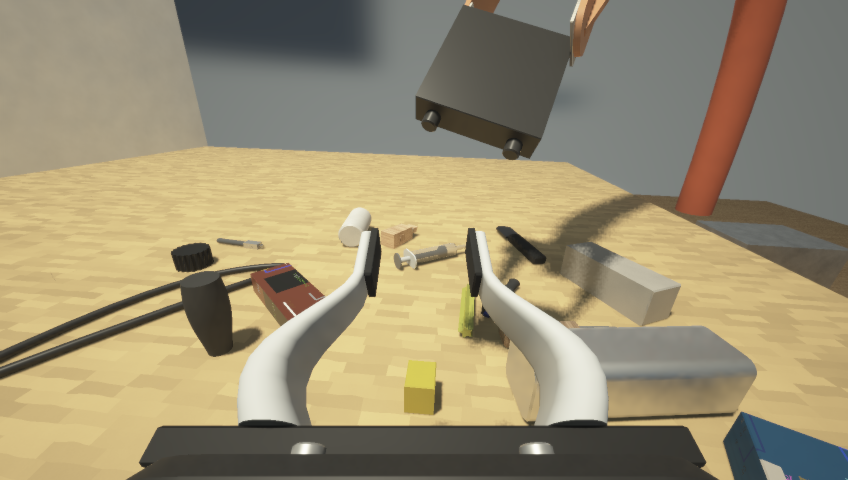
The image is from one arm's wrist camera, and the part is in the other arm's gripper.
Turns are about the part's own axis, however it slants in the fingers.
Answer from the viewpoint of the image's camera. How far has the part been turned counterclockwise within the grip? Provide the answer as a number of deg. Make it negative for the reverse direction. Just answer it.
-25
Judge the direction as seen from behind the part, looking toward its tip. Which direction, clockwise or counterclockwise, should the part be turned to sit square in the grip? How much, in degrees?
Clockwise, 25 degrees
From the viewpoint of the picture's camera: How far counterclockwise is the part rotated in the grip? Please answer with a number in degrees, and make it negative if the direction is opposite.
-25
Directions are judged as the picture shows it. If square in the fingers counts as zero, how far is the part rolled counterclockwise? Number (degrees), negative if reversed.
-25
